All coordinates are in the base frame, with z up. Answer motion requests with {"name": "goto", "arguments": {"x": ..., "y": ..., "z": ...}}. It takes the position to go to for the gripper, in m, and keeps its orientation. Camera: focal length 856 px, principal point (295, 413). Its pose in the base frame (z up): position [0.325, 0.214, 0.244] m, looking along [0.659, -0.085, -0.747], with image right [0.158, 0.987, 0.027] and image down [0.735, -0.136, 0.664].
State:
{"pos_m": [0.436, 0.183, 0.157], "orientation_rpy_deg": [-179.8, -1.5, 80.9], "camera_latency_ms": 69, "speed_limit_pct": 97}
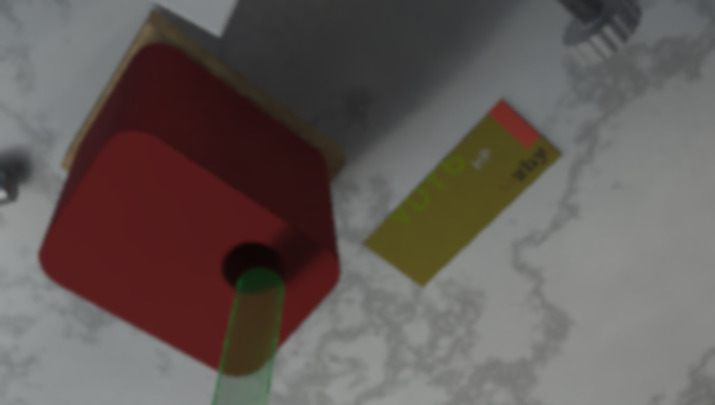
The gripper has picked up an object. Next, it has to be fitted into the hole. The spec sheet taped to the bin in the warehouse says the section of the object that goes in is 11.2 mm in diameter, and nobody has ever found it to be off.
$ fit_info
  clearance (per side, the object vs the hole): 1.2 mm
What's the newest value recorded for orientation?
[-179.8, -1.5, 80.9]
